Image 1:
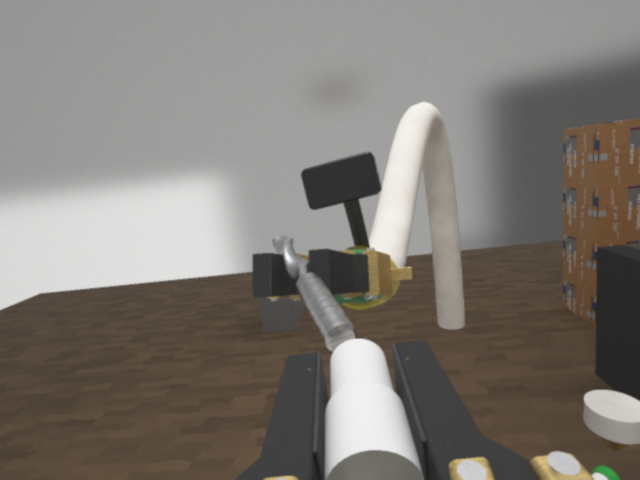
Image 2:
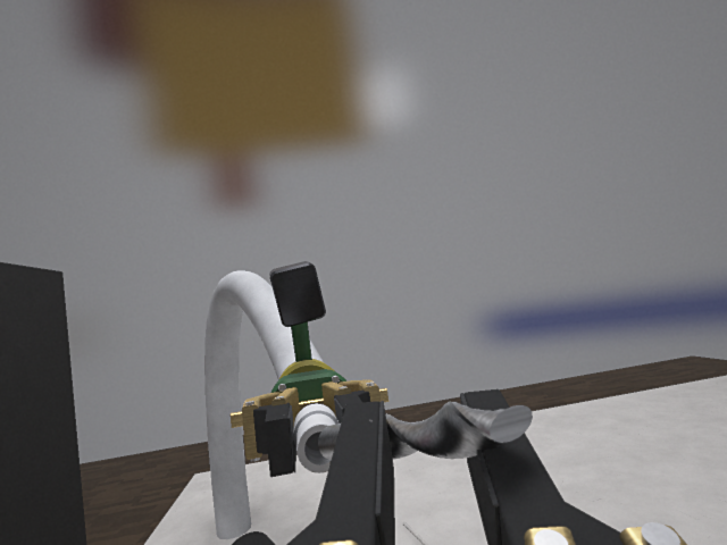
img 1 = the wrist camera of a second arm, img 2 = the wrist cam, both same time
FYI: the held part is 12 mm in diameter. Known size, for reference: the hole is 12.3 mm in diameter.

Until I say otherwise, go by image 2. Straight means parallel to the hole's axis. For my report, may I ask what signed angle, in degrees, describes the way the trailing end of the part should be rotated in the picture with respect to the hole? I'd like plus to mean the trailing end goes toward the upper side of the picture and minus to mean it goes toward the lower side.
-13°

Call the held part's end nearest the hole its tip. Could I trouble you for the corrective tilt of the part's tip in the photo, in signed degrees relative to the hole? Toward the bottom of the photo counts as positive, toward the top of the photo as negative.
-13°

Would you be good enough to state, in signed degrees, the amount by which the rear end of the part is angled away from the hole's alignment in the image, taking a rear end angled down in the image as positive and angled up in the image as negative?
-13°

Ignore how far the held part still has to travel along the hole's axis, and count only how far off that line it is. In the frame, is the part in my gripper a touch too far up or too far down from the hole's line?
up

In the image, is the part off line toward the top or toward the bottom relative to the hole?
Toward the top

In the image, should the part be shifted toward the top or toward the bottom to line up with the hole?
Toward the bottom

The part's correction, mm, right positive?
-3.8 mm

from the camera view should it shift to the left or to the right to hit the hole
to the left

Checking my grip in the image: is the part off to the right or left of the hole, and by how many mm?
Right, 3.8 mm

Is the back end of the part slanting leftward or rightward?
It slants rightward.

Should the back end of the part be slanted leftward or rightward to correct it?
It should be slanted leftward.

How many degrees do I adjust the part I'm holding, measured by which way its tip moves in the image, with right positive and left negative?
17°
